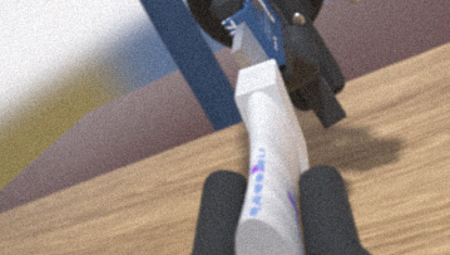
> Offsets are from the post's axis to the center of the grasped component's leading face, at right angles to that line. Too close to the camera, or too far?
Too close.
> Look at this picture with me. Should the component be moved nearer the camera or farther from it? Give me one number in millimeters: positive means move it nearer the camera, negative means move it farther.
-3 mm
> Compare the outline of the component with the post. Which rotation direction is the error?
Clockwise
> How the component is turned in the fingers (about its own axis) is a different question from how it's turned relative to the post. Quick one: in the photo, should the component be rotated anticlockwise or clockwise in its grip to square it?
It should be rotated clockwise in its grip.
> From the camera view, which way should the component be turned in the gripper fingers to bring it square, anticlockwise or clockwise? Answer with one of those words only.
clockwise
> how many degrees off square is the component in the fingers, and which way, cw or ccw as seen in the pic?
17° ccw
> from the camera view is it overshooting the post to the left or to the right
to the right
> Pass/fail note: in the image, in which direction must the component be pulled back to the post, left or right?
Left
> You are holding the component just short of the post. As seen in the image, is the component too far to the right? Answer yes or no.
Yes
